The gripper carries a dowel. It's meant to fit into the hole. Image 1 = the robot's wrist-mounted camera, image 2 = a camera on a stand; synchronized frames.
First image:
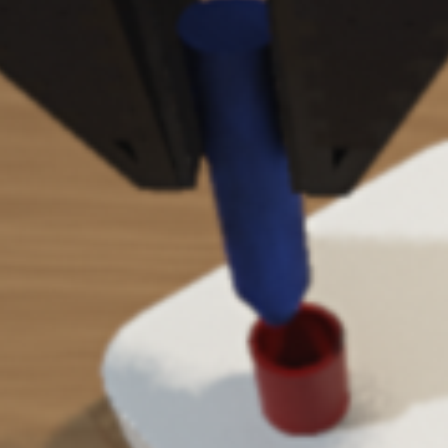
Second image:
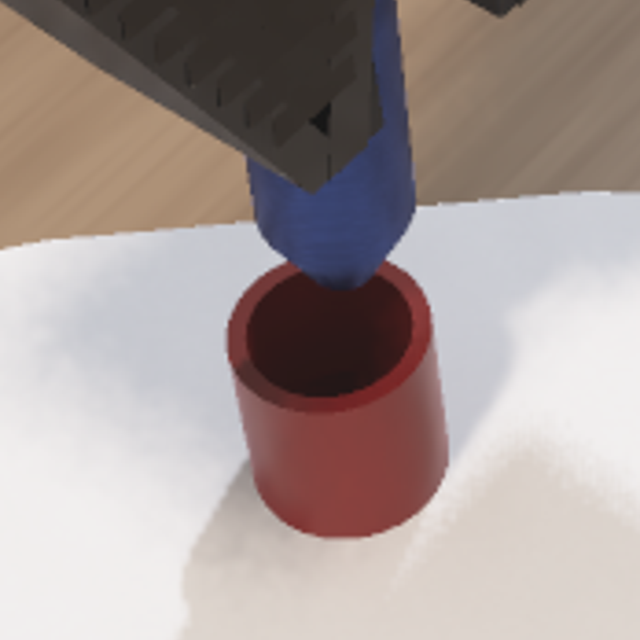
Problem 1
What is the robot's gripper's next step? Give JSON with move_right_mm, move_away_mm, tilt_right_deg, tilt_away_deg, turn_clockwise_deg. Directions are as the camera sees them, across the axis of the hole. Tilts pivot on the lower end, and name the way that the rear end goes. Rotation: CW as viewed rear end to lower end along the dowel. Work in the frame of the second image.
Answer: {"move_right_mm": -1.5, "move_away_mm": -1.3, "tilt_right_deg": -1, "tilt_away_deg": 1, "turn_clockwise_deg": 0}
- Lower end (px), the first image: (277, 313)
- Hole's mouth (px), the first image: (296, 338)
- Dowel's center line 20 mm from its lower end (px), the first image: (257, 189)
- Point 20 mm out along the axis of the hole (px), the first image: (279, 225)
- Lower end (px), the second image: (343, 264)
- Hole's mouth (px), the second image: (329, 330)
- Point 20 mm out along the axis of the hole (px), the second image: (294, 123)
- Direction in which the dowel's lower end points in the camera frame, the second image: [-0.02, 0.66, 0.75]
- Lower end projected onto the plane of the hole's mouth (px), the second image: (350, 310)
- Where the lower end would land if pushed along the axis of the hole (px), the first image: (281, 337)
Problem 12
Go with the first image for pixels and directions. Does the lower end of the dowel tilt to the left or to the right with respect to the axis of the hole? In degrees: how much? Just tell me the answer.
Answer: 0°
